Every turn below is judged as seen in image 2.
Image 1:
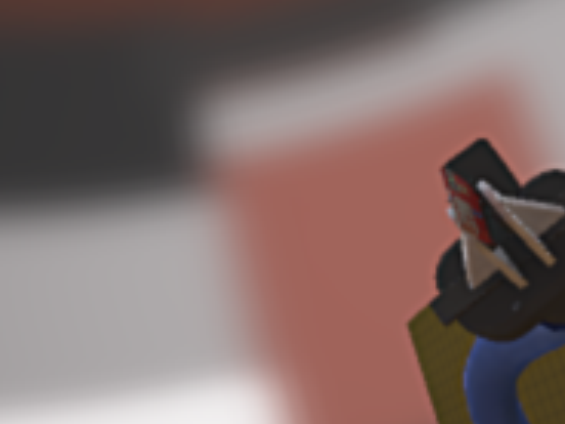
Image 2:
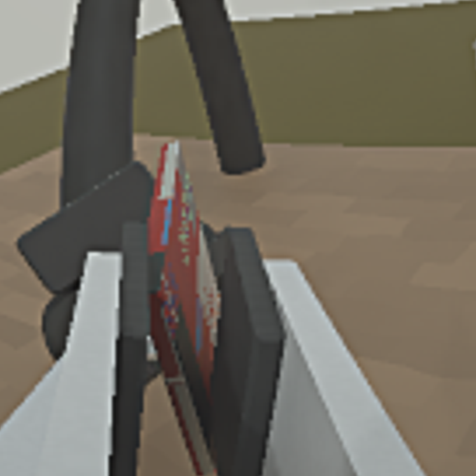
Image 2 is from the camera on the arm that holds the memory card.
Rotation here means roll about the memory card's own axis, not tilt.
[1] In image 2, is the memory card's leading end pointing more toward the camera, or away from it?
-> Away
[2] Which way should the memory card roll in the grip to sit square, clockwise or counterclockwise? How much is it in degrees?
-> 18 degrees clockwise
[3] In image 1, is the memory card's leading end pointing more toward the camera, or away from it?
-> Toward
